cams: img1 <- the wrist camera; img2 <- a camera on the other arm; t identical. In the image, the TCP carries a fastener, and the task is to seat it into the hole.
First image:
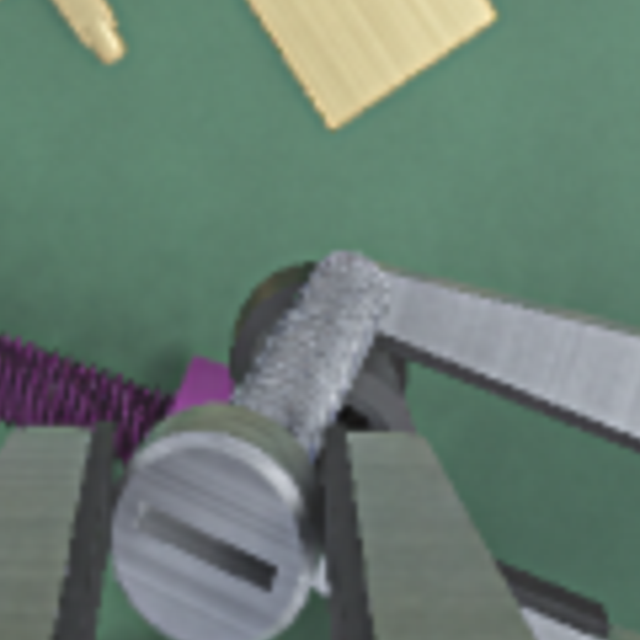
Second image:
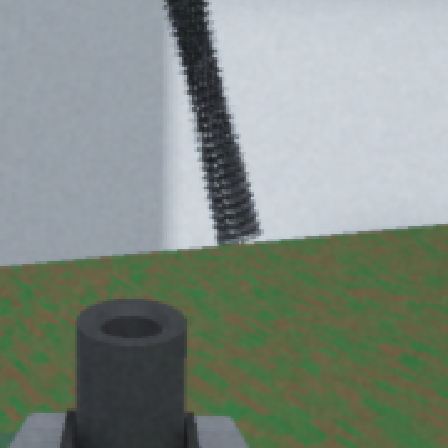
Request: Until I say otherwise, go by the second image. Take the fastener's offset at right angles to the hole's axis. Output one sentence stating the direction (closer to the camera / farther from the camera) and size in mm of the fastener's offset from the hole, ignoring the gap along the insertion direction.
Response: The fastener is 5 mm farther from the camera.
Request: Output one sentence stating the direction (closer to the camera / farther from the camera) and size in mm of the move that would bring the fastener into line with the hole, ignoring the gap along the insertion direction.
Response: Move it 5 mm closer to the camera.
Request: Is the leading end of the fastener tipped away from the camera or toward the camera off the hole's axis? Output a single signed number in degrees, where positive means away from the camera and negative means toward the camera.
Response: -10
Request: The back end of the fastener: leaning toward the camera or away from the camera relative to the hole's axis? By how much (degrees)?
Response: 10° away
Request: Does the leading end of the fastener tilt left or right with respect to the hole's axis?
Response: right
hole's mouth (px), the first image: [334, 455]
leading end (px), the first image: [349, 291]
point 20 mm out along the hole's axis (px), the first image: [350, 539]
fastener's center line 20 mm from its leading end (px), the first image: [286, 403]
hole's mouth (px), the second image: [131, 320]
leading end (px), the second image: [239, 238]
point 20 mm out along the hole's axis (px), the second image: [134, 149]
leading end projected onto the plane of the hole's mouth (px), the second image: [237, 308]
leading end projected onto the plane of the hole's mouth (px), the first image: [343, 270]
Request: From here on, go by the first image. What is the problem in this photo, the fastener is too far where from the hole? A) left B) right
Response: B
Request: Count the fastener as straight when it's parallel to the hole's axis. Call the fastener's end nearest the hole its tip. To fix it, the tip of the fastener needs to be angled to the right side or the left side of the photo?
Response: It needs to be angled to the left side.
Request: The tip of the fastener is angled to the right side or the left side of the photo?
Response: It is angled to the right side.
